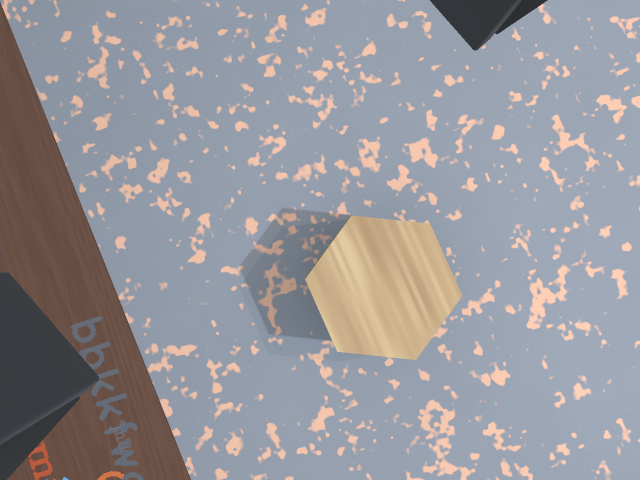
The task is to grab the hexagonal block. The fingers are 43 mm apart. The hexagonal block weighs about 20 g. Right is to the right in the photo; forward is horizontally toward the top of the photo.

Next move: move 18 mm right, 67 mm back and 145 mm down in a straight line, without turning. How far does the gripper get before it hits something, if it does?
About 135 mm
